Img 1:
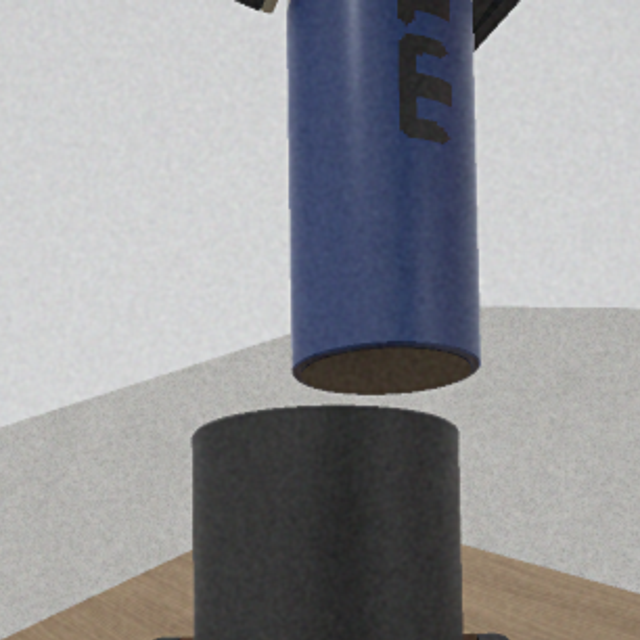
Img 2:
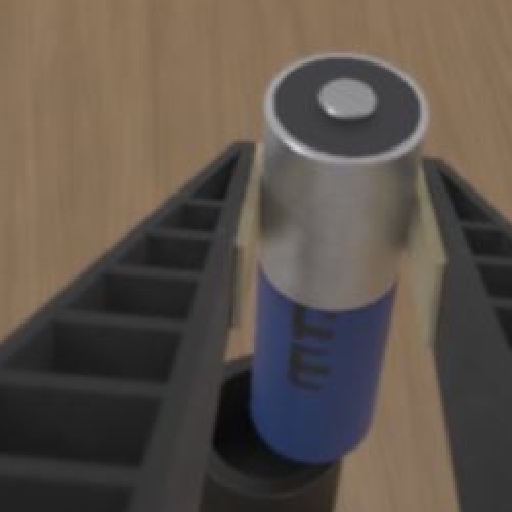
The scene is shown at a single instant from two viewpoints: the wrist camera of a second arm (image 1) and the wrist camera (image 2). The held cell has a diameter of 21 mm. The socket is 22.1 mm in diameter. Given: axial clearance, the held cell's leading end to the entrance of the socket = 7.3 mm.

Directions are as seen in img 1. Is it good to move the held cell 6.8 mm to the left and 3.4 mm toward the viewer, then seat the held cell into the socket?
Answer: Yes. It's already straight, so go ahead.
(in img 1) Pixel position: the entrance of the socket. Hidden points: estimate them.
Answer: (324, 434)
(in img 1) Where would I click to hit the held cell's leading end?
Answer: (385, 374)
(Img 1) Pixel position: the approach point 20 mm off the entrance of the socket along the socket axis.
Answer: (321, 252)
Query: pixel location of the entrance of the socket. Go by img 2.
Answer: (267, 420)
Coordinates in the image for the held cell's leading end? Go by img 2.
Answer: (312, 406)
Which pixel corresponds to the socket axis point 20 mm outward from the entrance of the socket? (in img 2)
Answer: (271, 354)
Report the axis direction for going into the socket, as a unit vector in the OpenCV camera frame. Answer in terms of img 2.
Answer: [-0.04, 0.76, 0.65]
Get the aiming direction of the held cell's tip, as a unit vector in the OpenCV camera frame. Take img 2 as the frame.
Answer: [-0.04, 0.76, 0.65]
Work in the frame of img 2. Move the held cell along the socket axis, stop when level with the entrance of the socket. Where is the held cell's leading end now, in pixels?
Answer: (309, 429)
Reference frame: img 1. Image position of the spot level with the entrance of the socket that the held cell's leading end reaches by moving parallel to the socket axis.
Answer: (386, 439)
